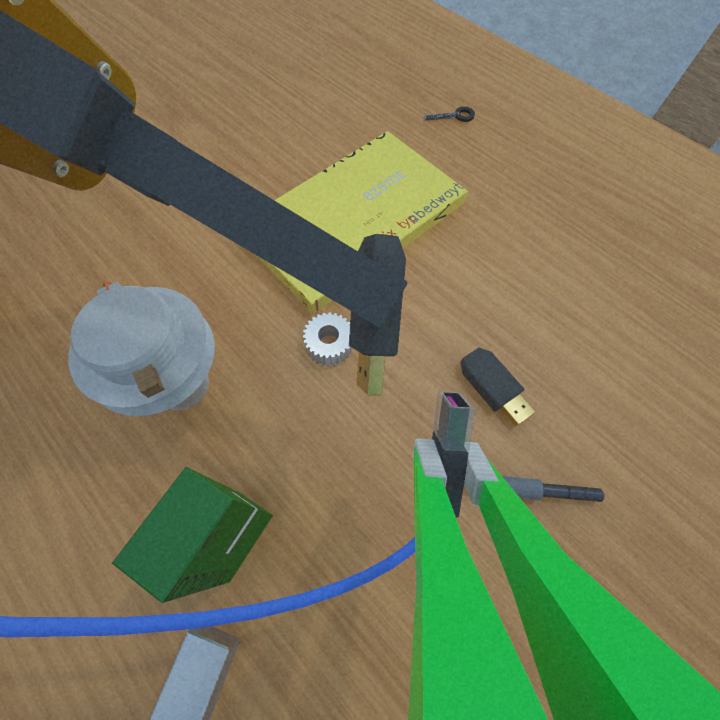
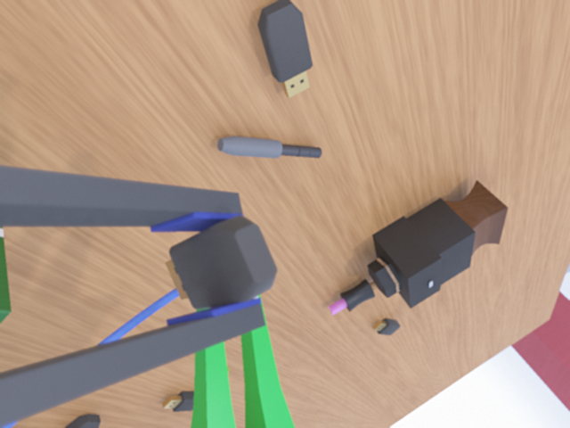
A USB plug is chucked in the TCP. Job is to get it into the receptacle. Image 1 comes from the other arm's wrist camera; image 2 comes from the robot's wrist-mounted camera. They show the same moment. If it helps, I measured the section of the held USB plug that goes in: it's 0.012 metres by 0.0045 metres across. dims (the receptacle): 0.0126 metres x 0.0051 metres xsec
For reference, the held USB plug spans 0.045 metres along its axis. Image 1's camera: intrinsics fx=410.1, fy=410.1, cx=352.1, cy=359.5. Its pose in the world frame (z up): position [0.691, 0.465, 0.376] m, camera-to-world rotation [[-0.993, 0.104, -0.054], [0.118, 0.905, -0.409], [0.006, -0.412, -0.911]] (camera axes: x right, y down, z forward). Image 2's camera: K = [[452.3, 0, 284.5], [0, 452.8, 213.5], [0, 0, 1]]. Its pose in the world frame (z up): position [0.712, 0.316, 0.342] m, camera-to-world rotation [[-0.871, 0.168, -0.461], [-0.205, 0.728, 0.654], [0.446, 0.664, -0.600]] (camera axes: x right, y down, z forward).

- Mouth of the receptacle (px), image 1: [455, 399]
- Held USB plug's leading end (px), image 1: [368, 390]
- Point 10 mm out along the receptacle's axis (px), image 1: [460, 367]
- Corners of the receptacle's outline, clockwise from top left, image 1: [442, 392], [458, 393], [470, 407], [452, 406]
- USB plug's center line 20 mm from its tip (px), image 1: [373, 323]
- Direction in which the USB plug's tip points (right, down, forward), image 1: [-0.07, 0.98, 0.18]
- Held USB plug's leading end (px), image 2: [179, 278]
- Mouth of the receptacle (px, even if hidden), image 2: [254, 270]
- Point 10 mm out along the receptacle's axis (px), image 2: [270, 268]
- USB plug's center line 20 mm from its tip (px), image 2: [208, 268]
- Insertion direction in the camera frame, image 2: [-0.57, 0.17, 0.80]
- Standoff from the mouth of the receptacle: 0.8 mm
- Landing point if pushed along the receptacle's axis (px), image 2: [178, 278]
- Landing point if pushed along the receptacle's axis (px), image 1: [368, 392]

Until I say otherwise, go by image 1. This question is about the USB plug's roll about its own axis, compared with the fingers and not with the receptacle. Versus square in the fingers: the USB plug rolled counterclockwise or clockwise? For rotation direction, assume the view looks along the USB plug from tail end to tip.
Counterclockwise

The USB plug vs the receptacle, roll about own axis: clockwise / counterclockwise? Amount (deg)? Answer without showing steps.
14 deg counterclockwise

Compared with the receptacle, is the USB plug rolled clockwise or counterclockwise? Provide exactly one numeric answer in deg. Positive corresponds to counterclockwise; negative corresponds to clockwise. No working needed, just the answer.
14

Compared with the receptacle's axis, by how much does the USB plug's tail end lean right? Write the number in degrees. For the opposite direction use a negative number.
-1

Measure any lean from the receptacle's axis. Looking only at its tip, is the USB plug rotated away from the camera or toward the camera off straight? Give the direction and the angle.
Toward the camera, 4°
